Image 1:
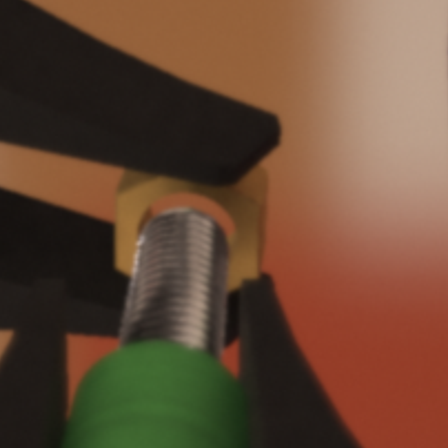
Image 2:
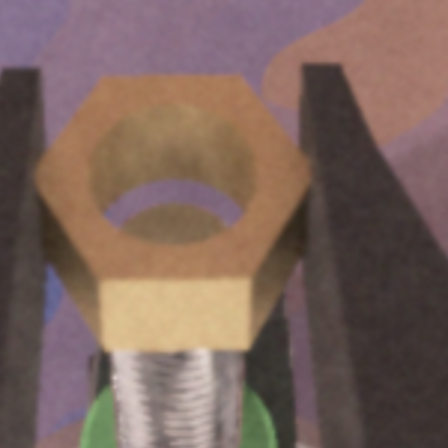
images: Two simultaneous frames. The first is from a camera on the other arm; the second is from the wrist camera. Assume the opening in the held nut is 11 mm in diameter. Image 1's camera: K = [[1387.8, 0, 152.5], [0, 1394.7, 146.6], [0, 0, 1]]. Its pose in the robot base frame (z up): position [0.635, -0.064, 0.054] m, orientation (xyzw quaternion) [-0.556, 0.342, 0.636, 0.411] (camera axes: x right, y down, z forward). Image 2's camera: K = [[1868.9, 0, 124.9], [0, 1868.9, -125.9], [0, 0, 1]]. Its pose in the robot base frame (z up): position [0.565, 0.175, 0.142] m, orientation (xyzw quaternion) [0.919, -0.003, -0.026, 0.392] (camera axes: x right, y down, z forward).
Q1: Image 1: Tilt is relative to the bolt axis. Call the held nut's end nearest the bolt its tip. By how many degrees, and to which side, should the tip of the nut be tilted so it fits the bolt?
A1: 4.0° to the right
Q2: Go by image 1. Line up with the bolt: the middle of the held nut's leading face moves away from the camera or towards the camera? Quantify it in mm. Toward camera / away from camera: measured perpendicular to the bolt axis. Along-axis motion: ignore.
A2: 0.0 mm
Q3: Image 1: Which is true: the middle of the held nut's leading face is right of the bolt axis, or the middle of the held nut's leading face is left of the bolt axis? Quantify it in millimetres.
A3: right, 0.2 mm
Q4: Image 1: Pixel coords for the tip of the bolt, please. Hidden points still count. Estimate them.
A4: (184, 245)
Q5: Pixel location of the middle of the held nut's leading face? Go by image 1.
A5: (187, 238)
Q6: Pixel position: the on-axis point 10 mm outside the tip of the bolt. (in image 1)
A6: (190, 202)
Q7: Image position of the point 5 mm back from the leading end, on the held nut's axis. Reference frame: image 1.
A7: (193, 216)
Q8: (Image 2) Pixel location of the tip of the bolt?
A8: (175, 261)
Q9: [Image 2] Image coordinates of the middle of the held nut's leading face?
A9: (174, 246)
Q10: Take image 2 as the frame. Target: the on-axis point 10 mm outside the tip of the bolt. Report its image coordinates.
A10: (173, 184)
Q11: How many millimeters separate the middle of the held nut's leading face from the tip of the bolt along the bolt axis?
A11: 1.6 mm
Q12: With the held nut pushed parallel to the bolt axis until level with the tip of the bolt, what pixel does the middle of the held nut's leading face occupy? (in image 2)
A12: (174, 258)
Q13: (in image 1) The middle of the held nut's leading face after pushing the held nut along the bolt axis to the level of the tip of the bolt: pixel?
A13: (186, 245)
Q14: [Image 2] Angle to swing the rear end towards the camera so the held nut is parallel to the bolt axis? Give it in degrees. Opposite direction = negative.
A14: 4.0
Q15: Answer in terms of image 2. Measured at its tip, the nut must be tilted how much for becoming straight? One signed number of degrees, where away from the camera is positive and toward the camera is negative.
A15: +4.0°
